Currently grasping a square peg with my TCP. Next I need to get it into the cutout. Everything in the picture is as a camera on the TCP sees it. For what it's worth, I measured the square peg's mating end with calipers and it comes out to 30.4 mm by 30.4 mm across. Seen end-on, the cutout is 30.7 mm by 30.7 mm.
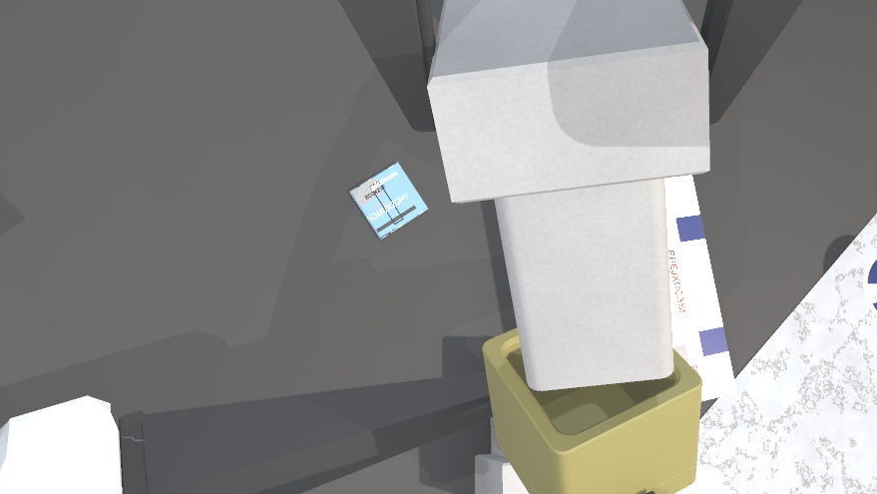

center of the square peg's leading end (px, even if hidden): [595, 339]
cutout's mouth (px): [588, 362]
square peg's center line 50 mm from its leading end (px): [572, 138]
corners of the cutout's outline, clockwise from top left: [499, 347], [608, 299], [682, 378], [564, 436]
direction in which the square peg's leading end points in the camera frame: [0.14, 0.83, 0.53]
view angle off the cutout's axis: 43°
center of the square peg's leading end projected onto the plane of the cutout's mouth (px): [596, 376]
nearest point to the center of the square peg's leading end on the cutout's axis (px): [586, 324]

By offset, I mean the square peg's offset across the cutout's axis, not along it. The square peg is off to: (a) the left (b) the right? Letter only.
b

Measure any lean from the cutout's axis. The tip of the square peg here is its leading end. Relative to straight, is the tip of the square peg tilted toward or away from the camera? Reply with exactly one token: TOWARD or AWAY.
TOWARD

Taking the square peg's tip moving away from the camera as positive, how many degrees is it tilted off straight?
-4°

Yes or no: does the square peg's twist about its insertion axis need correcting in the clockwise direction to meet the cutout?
No

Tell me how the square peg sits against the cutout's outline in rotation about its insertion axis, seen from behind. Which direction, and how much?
Clockwise, 27 degrees

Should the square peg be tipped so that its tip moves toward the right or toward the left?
Its tip should move toward the left.

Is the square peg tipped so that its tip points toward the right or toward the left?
Its tip points toward the right.

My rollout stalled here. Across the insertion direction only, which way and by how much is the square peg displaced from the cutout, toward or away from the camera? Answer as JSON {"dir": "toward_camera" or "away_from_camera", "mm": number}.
{"dir": "toward_camera", "mm": 4.5}

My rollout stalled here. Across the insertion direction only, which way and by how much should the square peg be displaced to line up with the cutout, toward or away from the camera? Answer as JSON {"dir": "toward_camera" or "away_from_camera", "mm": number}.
{"dir": "away_from_camera", "mm": 4.5}
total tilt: 5°
